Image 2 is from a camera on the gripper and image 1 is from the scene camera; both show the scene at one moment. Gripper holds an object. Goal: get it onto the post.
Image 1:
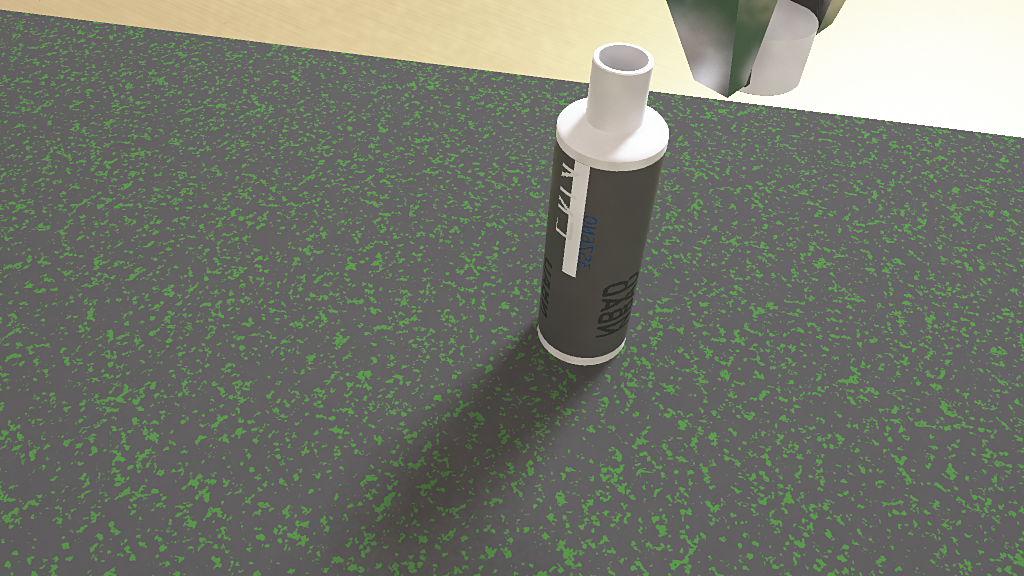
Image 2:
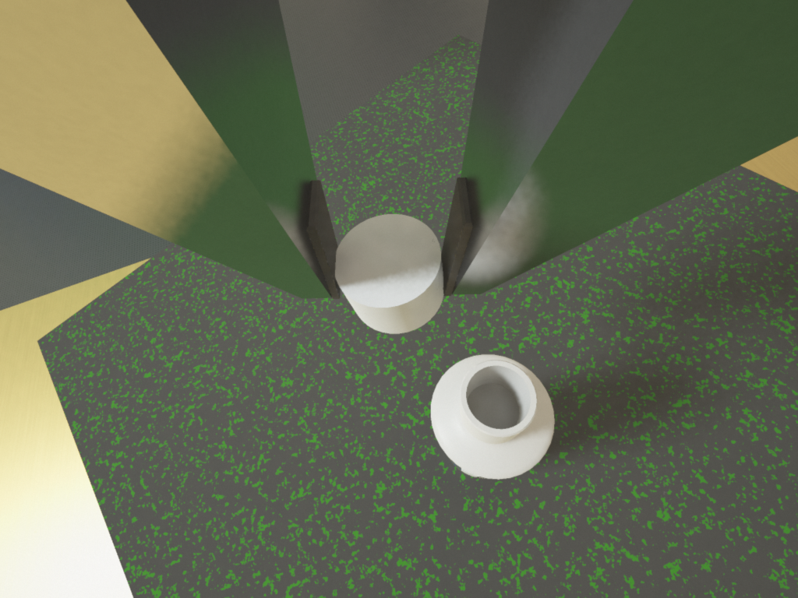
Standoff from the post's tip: 1.3 mm
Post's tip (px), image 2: (497, 396)
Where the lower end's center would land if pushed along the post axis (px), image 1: (753, 76)
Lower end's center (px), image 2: (397, 290)
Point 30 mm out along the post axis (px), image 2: (516, 354)
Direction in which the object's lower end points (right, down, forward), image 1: [-0.04, 0.69, 0.72]
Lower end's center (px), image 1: (754, 71)
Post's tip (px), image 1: (623, 57)
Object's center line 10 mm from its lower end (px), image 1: (765, 36)
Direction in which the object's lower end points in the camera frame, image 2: [0.15, 0.43, 0.89]
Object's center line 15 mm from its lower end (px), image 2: (386, 258)
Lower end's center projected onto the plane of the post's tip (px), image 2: (398, 292)
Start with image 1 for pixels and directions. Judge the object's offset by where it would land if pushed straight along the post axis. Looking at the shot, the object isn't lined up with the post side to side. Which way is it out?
Right
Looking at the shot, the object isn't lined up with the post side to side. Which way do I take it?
Left
